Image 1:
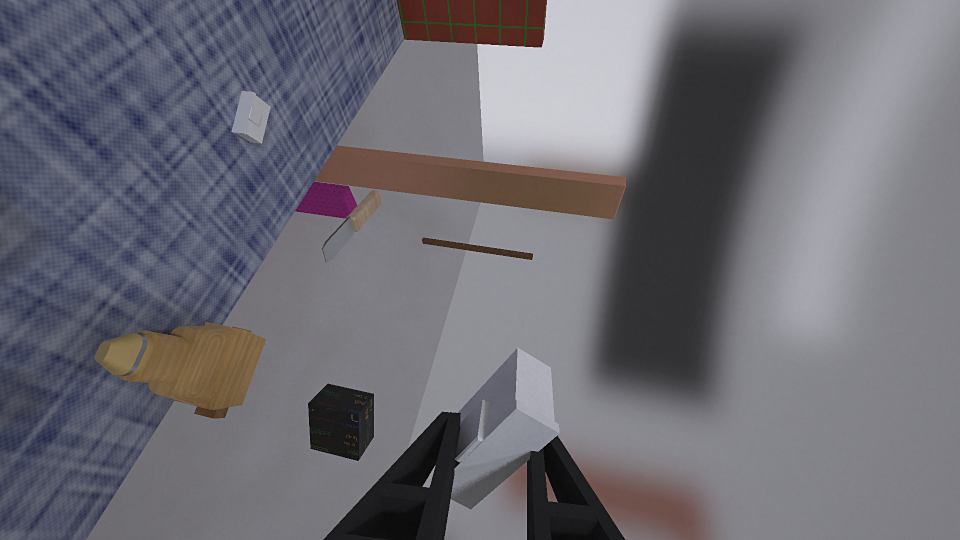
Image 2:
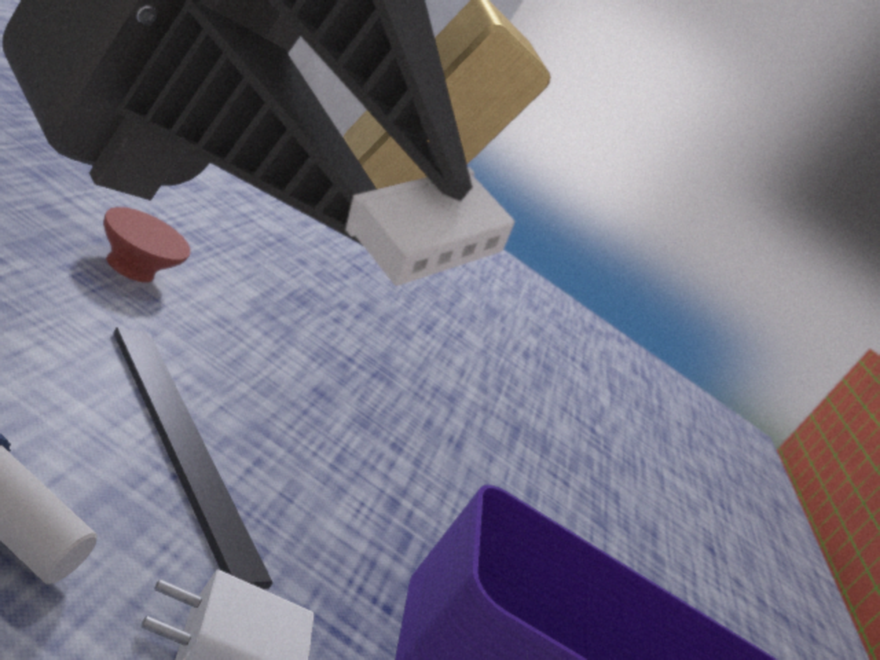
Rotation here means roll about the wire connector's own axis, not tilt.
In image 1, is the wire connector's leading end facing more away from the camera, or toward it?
away
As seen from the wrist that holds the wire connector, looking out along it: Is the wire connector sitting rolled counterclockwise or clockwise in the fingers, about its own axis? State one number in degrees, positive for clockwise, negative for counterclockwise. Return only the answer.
+32
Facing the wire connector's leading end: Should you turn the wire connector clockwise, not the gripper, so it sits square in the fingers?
yes
